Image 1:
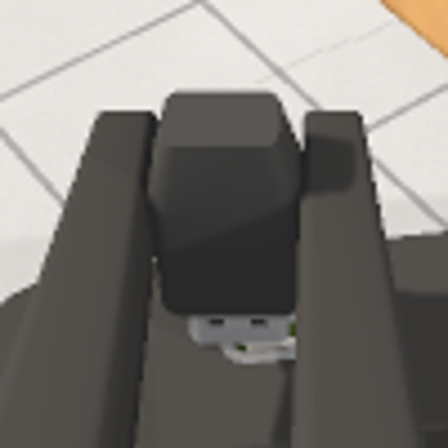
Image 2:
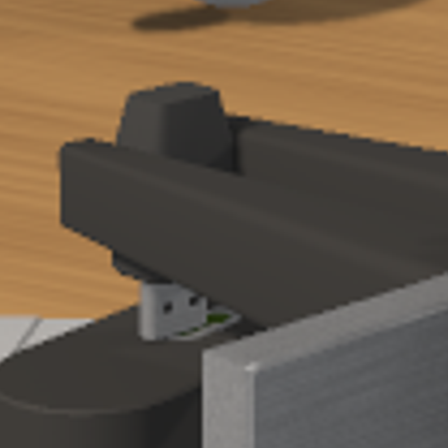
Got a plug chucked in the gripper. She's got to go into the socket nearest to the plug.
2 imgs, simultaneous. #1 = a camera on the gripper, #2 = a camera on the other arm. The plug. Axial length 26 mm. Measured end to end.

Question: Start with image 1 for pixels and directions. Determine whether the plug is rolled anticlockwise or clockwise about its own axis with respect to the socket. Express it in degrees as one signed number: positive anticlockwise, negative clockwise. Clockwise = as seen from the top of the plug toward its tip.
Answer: -7
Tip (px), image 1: x=240, y=334
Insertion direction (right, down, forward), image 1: [0.02, 0.67, 0.74]
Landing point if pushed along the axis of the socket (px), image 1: x=240, y=336
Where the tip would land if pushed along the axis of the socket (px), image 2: x=173, y=333
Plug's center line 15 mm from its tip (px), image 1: x=229, y=218
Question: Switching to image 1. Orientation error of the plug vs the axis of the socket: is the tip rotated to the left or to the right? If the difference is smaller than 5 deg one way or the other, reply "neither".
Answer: neither
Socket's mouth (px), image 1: x=283, y=336
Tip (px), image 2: x=173, y=331
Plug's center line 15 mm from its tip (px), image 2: x=173, y=194
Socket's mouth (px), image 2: x=200, y=324
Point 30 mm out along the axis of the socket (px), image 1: x=259, y=83
